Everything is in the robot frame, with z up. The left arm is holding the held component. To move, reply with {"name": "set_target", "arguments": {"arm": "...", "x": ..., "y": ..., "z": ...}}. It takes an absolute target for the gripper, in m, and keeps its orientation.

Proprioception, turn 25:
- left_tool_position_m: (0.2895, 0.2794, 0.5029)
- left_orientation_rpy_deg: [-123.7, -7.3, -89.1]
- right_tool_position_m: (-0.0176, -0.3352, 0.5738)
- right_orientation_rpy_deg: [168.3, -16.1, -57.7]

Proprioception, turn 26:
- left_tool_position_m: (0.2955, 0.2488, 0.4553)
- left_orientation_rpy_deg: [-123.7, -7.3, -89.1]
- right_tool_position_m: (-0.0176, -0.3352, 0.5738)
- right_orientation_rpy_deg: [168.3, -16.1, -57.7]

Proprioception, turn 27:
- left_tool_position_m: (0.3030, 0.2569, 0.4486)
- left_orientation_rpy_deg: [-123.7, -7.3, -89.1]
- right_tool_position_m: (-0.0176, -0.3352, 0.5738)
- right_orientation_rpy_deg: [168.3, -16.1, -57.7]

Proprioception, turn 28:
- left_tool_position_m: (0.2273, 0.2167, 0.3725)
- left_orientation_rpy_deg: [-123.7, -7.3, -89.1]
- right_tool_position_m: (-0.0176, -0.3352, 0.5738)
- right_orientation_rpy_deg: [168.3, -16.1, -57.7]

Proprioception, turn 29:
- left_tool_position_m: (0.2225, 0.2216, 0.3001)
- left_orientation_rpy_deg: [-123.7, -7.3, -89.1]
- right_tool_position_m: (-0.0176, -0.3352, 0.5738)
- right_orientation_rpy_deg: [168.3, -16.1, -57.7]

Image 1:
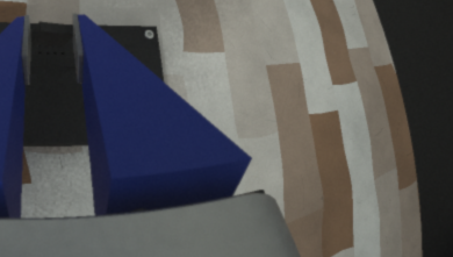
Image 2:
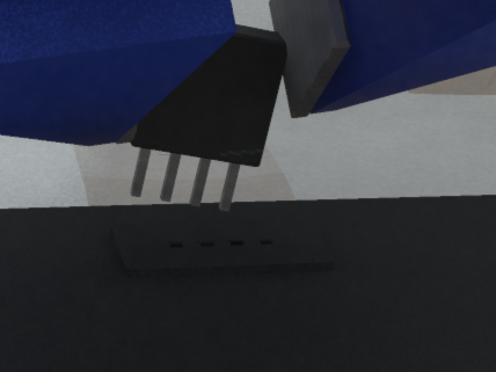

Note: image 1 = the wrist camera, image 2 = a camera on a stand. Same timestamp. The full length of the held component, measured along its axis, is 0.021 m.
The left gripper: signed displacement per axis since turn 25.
(-0.0670, -0.0578, -0.2028)
